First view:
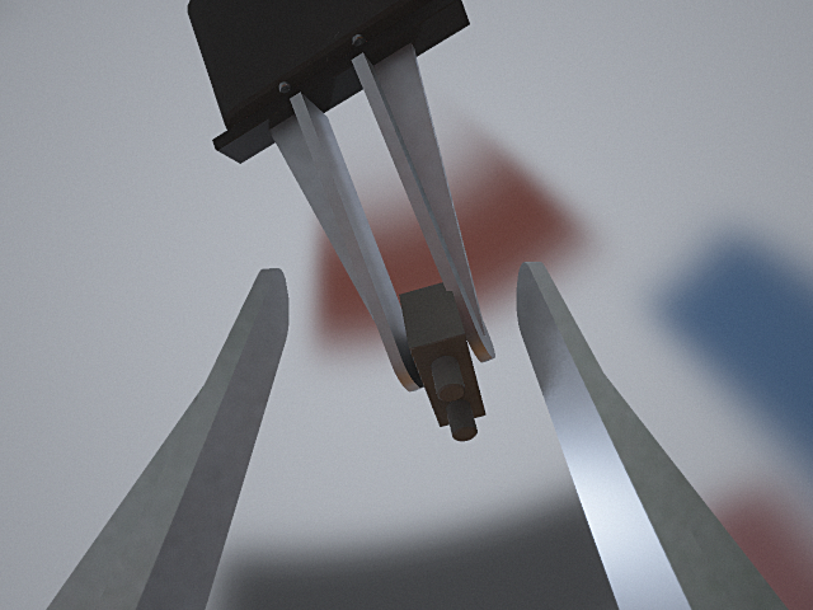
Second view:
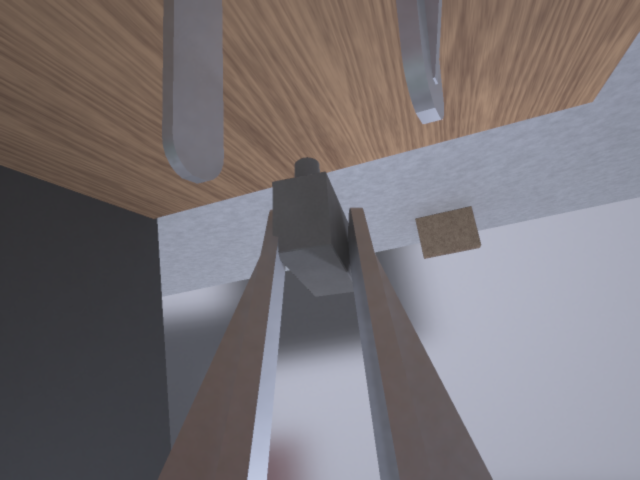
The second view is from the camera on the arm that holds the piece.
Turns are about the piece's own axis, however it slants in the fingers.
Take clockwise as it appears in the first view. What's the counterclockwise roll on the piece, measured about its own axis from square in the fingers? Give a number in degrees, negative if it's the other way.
-14
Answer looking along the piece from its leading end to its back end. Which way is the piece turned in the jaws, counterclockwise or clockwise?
Clockwise
